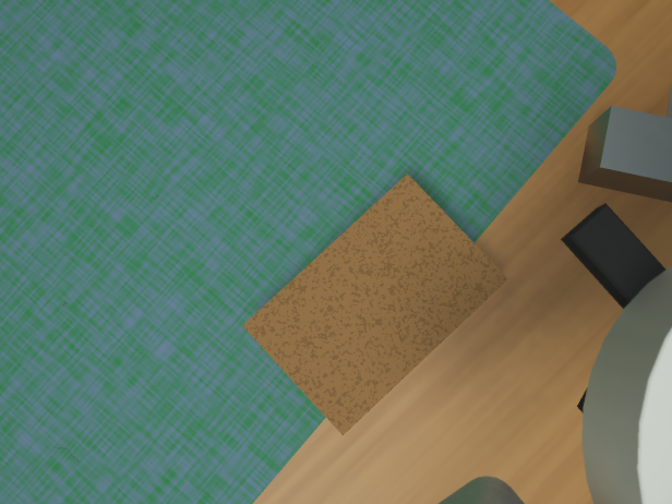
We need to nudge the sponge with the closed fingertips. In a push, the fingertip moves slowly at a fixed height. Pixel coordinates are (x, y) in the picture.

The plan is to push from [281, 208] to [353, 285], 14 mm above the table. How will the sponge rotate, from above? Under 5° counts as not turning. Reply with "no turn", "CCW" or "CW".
no turn
